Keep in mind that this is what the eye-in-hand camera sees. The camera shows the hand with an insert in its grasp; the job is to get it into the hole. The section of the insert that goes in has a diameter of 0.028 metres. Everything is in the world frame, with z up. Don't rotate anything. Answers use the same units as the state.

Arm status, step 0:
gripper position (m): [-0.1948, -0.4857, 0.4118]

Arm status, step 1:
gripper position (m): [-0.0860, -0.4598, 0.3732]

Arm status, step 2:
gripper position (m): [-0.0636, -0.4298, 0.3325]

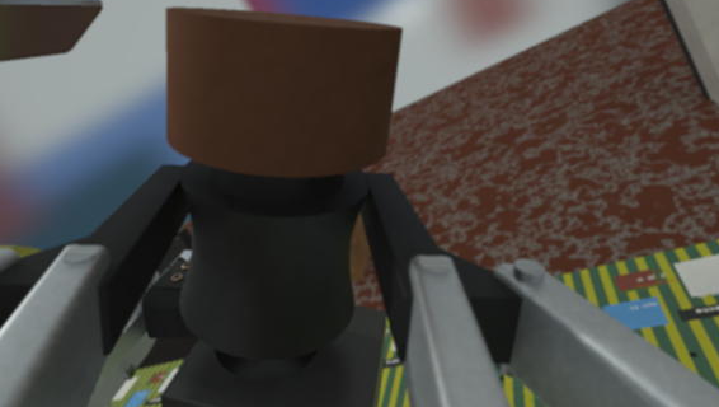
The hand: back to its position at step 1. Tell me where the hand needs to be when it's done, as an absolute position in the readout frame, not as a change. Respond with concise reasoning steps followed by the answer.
Now at [-0.0636, -0.4298, 0.3325]
Move by [-0.0224, -0.0300, 0.0407]
x: -0.0636 - 0.0224 = -0.0860
y: -0.4298 - 0.0300 = -0.4598
z: 0.3325 + 0.0407 = 0.3732
Answer: [-0.0860, -0.4598, 0.3732]
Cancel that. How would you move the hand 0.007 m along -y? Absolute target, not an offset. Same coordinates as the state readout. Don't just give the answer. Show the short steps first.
Now at [-0.0636, -0.4298, 0.3325]
Move by [0.0000, -0.0070, 0.0000]
x: -0.0636 + 0.0000 = -0.0636
y: -0.4298 - 0.0070 = -0.4368
z: 0.3325 + 0.0000 = 0.3325
Answer: [-0.0636, -0.4368, 0.3325]
